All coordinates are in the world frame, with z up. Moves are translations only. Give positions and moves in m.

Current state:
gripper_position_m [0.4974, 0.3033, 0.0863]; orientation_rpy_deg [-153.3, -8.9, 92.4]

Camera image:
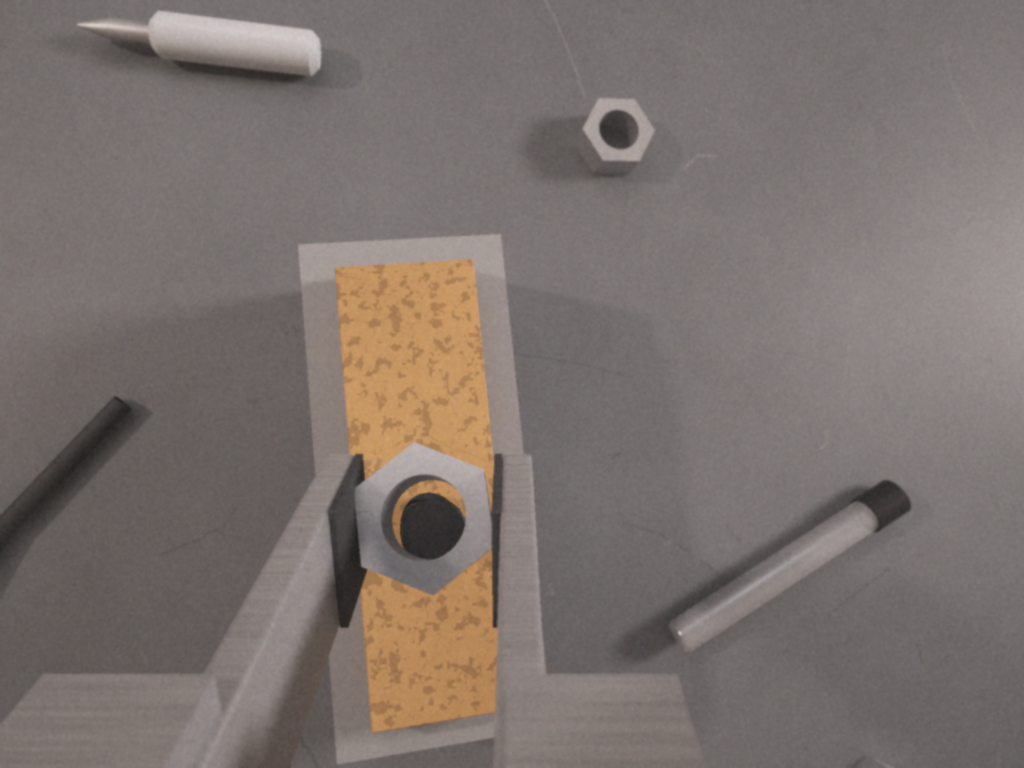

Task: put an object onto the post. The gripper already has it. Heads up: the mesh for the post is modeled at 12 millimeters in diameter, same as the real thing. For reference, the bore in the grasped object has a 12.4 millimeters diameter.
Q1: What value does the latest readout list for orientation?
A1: [-153.3, -8.9, 92.4]
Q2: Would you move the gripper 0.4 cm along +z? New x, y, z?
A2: [0.4974, 0.3033, 0.0903]
